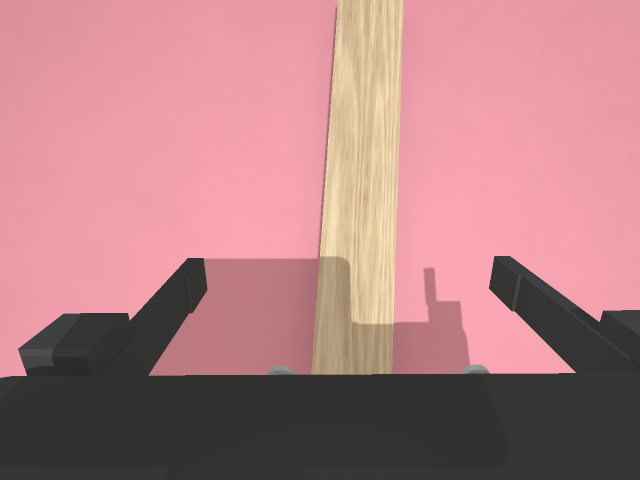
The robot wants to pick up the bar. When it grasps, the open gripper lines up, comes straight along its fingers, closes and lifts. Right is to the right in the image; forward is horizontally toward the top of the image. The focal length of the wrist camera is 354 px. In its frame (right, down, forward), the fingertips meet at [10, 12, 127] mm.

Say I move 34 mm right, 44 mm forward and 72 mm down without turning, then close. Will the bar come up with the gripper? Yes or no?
Yes

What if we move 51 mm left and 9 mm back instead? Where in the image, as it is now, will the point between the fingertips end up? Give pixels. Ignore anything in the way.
[203, 298]

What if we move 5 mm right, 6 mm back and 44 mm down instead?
[352, 295]
